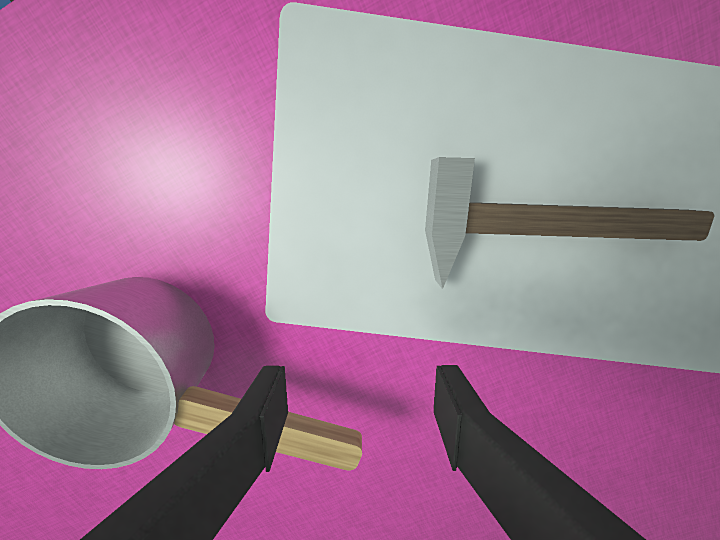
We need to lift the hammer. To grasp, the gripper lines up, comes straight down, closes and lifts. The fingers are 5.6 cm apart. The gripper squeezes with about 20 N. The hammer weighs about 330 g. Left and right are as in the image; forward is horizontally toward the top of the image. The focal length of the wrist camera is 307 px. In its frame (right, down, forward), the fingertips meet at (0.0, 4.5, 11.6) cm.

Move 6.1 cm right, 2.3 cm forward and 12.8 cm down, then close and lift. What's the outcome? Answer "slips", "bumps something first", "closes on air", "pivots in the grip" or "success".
success

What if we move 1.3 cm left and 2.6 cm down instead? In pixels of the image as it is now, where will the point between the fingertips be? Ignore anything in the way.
(332, 353)

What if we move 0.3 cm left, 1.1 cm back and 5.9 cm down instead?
(355, 339)

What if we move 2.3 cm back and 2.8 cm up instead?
(360, 510)

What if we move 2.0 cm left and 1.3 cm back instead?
(310, 417)

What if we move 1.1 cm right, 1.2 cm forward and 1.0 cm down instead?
(387, 347)

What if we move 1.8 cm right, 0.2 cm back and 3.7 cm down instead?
(397, 344)

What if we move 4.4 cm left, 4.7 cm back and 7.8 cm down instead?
(293, 375)

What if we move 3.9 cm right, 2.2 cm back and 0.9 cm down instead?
(452, 419)
